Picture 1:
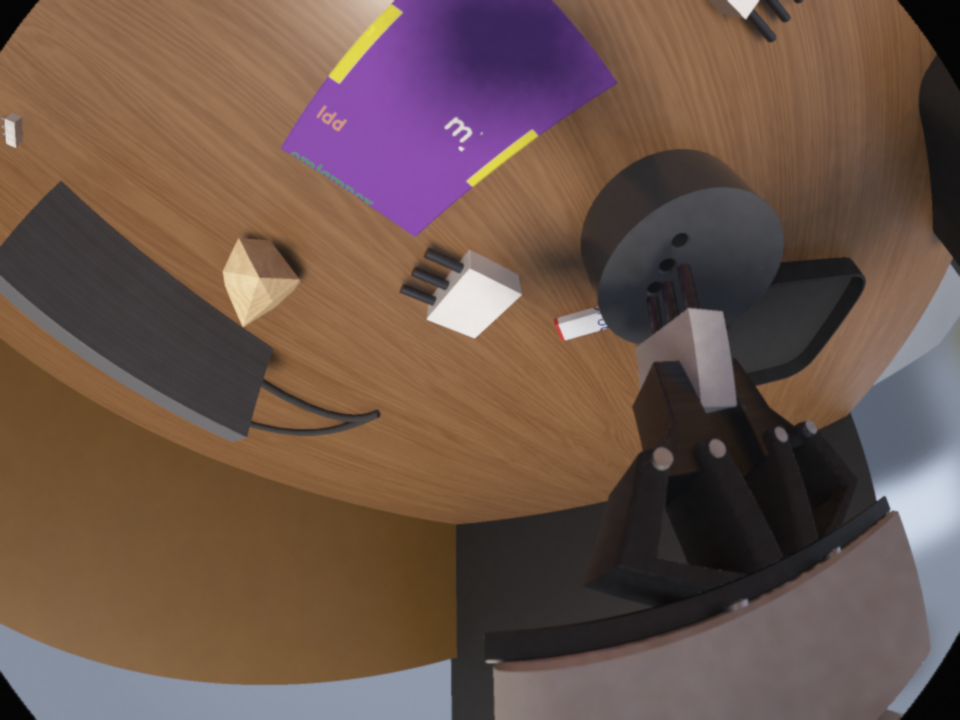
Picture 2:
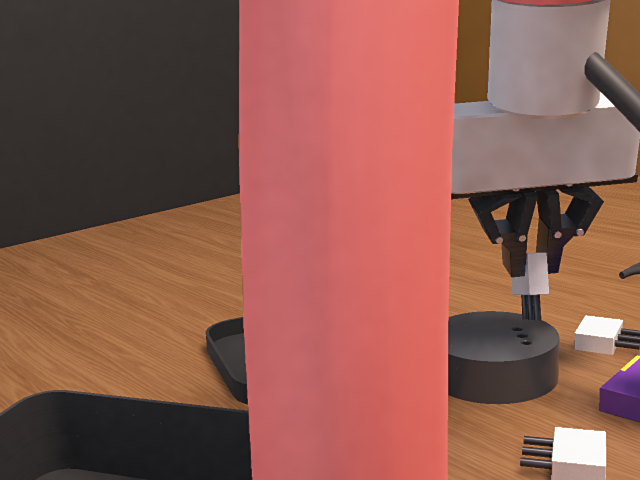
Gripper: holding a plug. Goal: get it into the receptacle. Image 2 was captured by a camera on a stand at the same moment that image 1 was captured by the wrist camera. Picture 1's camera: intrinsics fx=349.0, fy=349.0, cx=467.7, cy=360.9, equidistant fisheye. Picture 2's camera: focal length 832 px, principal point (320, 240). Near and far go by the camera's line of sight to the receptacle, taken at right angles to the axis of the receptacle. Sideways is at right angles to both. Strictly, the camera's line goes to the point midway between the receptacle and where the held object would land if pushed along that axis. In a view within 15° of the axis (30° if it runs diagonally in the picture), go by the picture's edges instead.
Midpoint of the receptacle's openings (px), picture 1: (667, 266)
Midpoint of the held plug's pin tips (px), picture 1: (666, 283)
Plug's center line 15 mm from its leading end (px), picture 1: (674, 325)
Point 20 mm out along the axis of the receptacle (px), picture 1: (688, 306)
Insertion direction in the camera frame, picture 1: [-0.01, -0.83, 0.56]
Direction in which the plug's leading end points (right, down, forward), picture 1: [0.02, -0.97, 0.25]
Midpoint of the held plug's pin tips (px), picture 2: (531, 319)
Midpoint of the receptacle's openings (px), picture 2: (521, 335)
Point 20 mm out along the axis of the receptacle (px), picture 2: (521, 308)
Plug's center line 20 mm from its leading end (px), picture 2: (529, 290)
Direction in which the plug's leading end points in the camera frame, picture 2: [0.05, 1.00, -0.06]
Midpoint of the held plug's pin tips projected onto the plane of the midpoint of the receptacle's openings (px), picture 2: (531, 335)
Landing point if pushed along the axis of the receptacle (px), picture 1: (655, 261)
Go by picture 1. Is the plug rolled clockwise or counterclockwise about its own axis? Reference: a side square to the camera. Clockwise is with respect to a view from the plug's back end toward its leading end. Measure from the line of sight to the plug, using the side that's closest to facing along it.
Clockwise
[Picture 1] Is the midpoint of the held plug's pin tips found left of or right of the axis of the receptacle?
Left
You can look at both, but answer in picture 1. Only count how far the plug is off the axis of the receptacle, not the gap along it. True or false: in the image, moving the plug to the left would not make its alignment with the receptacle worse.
False
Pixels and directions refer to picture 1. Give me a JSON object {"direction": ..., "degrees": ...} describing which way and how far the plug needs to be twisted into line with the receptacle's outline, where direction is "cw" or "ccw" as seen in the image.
{"direction": "cw", "degrees": 4}
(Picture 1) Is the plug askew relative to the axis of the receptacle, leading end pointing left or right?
Right
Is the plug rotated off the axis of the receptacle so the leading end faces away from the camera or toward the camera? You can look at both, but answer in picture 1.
Toward
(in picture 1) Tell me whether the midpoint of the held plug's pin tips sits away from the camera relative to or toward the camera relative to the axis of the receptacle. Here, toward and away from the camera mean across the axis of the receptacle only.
Toward
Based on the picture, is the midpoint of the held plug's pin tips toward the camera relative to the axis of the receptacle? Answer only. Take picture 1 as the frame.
Yes
